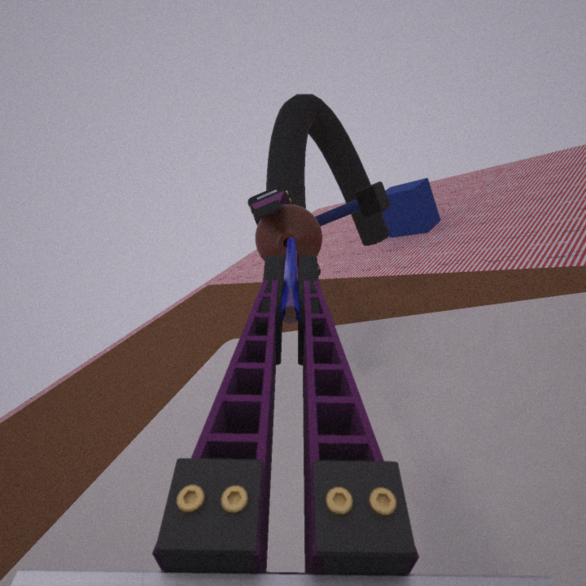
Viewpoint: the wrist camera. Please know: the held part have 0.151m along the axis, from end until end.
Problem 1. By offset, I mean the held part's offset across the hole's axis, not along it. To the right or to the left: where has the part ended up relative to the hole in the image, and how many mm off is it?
To the right, 2.6 mm
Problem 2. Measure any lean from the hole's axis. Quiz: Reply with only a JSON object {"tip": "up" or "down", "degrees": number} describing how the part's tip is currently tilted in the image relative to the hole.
{"tip": "up", "degrees": 5}
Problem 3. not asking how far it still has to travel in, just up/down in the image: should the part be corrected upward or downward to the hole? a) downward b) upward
a
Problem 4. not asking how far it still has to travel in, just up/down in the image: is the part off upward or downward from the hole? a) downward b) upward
b
